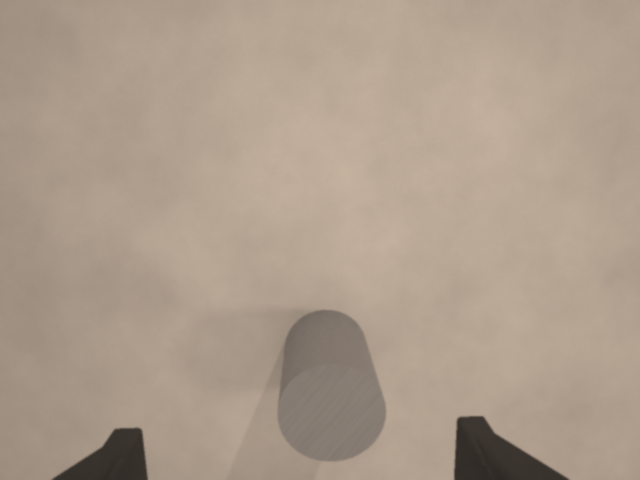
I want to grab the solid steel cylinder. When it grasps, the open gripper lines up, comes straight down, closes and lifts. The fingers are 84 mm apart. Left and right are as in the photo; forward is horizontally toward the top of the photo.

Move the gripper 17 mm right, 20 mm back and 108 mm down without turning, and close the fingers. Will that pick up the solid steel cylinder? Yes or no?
Yes

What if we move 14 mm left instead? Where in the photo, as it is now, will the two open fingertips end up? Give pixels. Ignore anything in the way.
[92, 460] and [403, 449]

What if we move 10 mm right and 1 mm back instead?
[184, 460] and [490, 449]

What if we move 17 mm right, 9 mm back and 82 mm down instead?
[249, 351] and [429, 345]

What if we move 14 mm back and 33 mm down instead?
[184, 426] and [420, 418]

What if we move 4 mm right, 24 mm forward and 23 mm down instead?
[181, 338] and [448, 330]

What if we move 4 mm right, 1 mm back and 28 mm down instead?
[187, 402] and [438, 394]
